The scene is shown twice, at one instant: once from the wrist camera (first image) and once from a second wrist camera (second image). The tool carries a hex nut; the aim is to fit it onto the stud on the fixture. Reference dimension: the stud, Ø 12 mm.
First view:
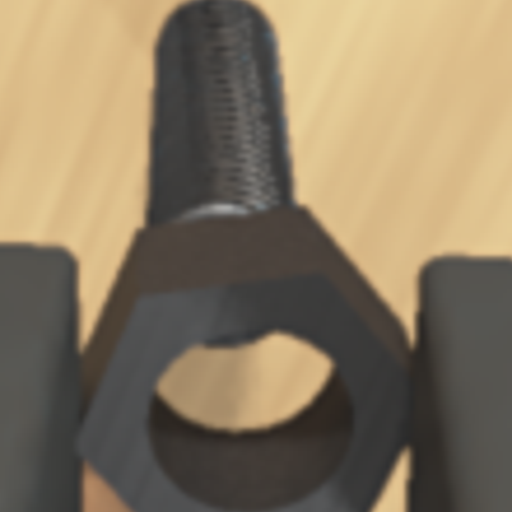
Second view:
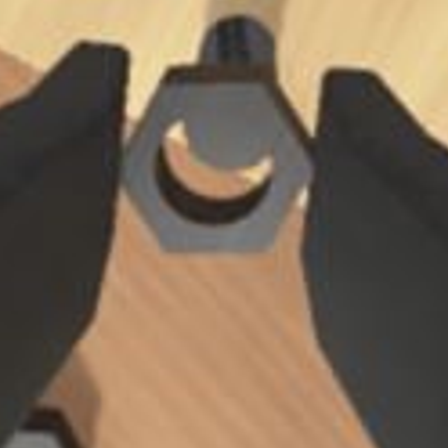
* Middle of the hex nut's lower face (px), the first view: (239, 345)
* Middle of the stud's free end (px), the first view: (222, 280)
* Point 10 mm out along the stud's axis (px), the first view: (224, 351)
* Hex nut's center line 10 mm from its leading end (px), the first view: (250, 422)
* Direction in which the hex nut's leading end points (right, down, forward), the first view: [0.00, -0.33, 0.95]
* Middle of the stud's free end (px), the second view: (230, 126)
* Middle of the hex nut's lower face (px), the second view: (220, 144)
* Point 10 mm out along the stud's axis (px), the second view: (228, 148)
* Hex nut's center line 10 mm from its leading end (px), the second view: (212, 170)
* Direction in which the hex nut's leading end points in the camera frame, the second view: [0.08, -0.25, 0.96]
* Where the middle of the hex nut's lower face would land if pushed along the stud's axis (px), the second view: (222, 125)
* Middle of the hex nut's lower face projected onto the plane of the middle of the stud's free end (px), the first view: (236, 281)

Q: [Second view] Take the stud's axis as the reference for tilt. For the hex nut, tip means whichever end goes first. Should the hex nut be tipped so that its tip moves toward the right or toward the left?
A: Its tip should move toward the left.

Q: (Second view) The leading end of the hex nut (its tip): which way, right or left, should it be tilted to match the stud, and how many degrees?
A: Left, 3°

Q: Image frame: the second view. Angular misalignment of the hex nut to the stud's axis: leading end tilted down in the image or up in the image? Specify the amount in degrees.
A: Up, 1 deg

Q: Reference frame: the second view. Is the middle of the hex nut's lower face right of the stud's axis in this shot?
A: No

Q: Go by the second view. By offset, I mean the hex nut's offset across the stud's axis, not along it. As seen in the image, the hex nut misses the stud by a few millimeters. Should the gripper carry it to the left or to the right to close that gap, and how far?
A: To the right, 1.0 mm

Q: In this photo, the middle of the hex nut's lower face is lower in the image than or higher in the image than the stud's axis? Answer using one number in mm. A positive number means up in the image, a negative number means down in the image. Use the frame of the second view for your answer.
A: 0.1

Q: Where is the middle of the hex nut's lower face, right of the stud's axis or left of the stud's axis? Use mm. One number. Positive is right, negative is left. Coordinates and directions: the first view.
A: 1.0

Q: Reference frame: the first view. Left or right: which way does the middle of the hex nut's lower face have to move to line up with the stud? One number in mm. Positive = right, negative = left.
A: -1.0

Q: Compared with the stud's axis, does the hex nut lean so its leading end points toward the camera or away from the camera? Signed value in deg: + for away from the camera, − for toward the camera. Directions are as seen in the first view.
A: 1

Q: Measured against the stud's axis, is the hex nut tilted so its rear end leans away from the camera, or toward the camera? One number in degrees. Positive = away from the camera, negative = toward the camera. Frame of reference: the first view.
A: -1
